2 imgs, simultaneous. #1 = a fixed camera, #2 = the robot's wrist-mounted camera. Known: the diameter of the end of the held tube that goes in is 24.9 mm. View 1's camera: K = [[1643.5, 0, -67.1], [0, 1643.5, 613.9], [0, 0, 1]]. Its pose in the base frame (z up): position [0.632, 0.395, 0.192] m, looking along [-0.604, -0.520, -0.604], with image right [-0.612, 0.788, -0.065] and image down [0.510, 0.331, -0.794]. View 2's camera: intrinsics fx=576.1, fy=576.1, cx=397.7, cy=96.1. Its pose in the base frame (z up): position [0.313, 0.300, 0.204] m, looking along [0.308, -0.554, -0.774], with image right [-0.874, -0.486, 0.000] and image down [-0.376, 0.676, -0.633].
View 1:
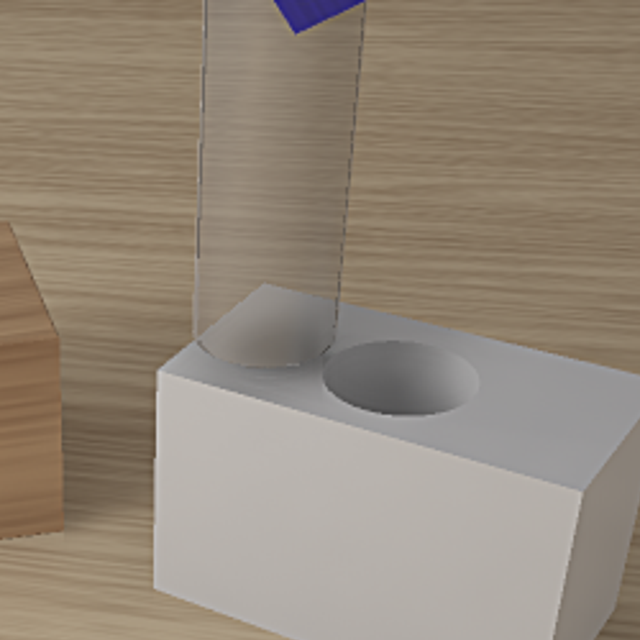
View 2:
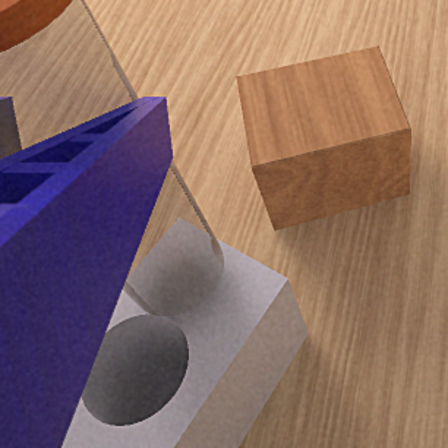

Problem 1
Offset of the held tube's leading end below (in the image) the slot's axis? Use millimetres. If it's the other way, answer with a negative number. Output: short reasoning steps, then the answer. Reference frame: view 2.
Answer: Tip at [178, 271], slot at [135, 366]
Gap along the axis ≈ 3.9 mm
Pushed straight in, it lands at [182, 277]
Its miss has a component of 92.3 px up in the image
Scale that way ≈ 3.96 px/mm
Offset = 92.3 / 3.96 = 23.3 mm
So: -23.3
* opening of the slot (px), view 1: [400, 377]
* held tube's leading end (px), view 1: [263, 337]
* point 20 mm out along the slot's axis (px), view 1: [413, 270]
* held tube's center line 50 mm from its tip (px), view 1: [281, 53]
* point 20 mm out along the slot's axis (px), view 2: [104, 342]
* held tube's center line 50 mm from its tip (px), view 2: [106, 174]
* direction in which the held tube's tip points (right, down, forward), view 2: [0.00, 0.63, 0.77]
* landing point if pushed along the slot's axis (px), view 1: [262, 357]
